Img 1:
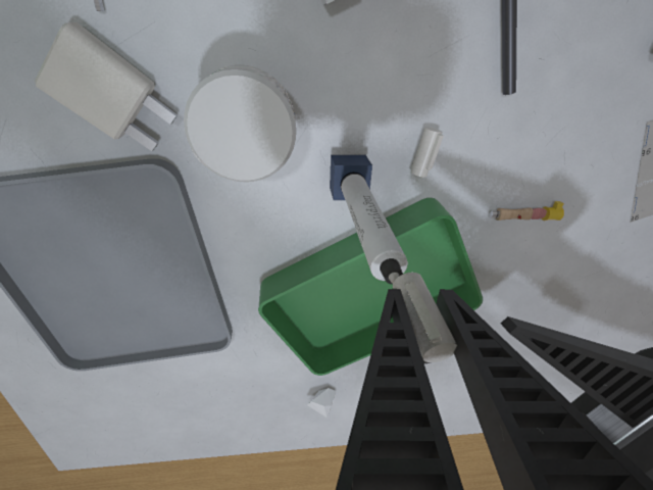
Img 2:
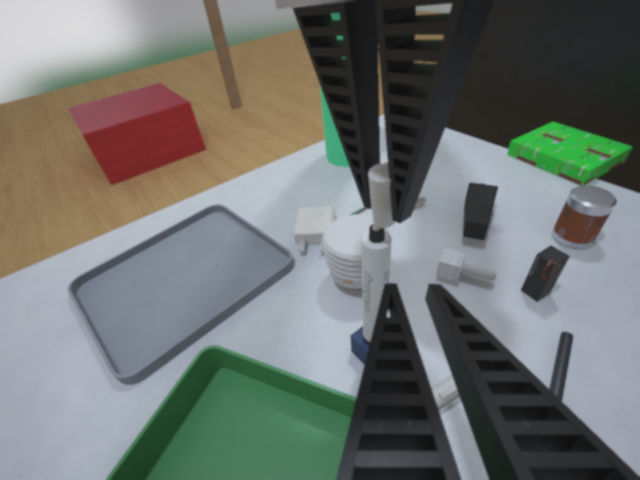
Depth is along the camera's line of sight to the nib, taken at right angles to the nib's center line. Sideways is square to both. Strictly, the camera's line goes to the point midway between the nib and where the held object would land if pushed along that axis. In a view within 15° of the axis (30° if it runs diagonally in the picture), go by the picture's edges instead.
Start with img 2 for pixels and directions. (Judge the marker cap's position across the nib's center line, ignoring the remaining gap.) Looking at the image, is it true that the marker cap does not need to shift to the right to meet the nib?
Yes

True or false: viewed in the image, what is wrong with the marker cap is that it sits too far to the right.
True

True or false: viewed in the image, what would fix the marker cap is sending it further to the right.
False

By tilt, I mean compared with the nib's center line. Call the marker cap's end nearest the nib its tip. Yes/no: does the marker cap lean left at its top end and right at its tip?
yes

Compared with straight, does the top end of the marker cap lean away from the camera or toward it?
toward

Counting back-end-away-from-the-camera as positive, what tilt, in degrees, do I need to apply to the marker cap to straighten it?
11.2 degrees

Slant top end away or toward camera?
away
